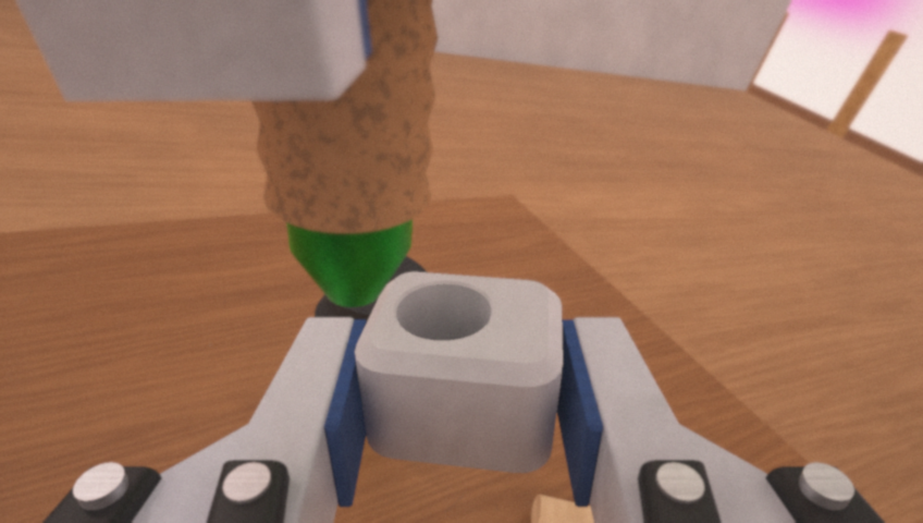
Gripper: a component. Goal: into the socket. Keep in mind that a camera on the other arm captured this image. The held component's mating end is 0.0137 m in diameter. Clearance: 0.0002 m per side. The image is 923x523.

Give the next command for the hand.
Tilt the component's rear end 4.0° to the left and 2.6° further from the camera, pivoting on its tip. Move the component 11.7 mm to the right and 9.0 mm further from the camera. Then guide it straight in.
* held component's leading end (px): (354, 290)
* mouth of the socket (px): (443, 308)
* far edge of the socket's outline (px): (439, 282)
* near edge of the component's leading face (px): (353, 307)
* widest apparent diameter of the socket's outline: 95 px
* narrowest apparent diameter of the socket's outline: 57 px
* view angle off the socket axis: 53.9°
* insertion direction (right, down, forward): [0.00, 0.85, 0.52]
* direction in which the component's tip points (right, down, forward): [-0.07, 0.83, 0.55]
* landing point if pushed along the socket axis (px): (362, 355)
